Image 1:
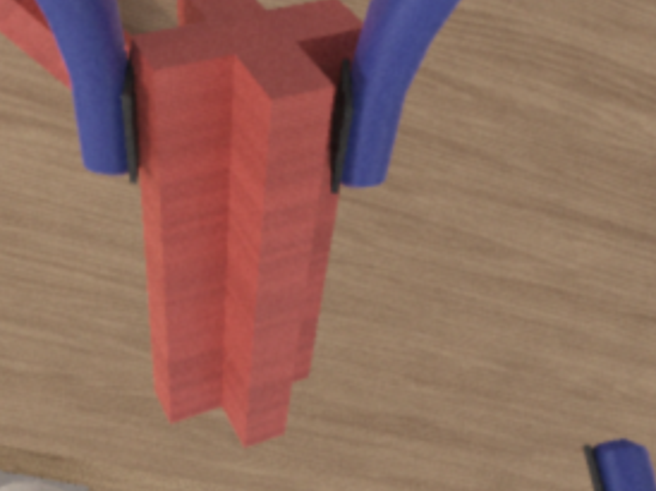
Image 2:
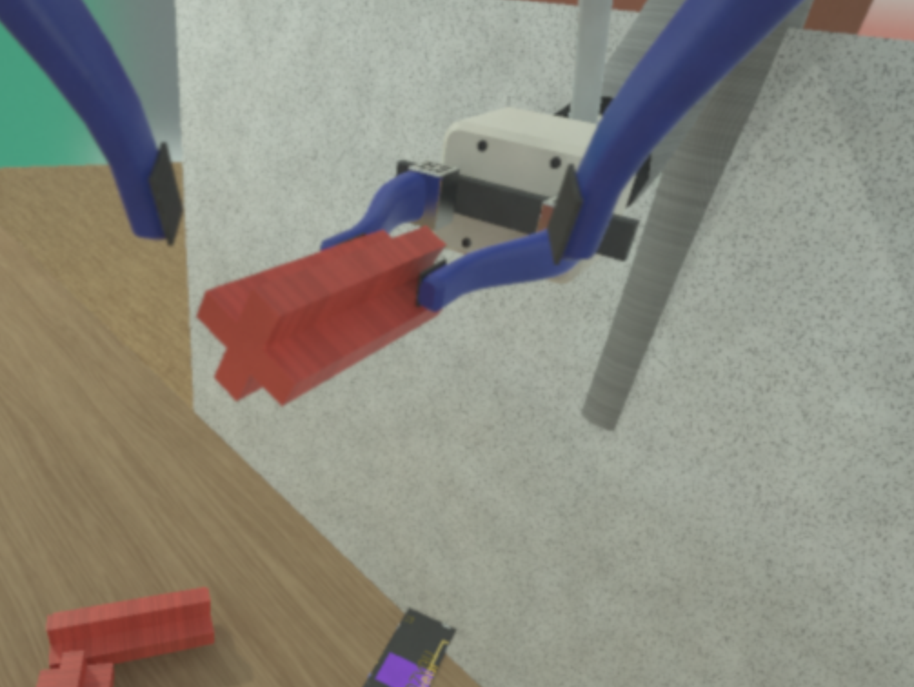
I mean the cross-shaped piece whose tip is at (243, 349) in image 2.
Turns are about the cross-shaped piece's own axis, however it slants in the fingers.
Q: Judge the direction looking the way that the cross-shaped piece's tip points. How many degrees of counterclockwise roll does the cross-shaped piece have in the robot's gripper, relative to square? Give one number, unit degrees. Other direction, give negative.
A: 26

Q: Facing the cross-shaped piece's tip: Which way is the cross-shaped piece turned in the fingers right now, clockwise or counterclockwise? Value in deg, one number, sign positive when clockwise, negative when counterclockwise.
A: 26
